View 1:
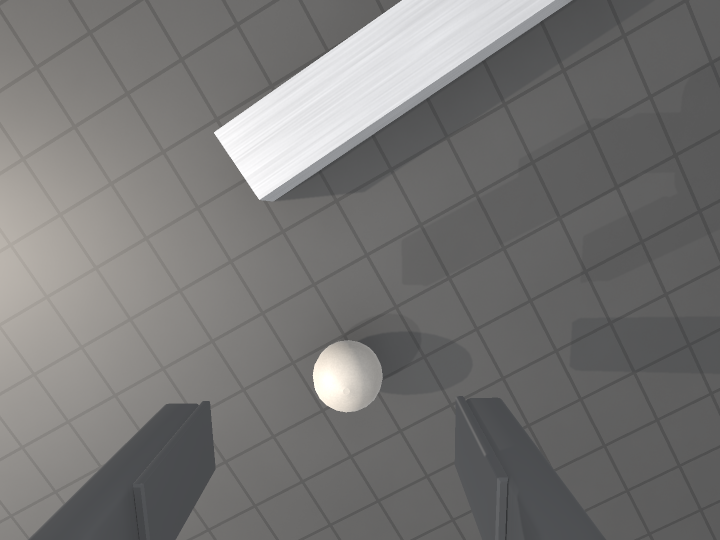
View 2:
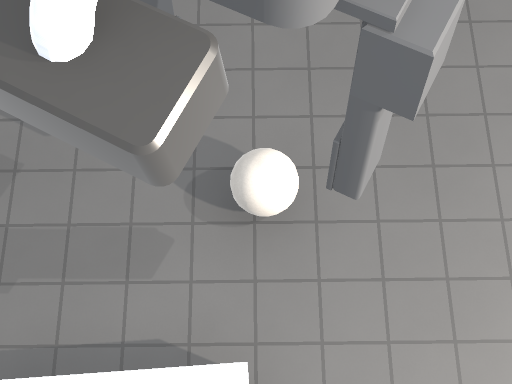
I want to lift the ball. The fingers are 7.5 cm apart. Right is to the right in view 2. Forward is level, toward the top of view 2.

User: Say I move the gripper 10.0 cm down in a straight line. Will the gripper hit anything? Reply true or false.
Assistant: true
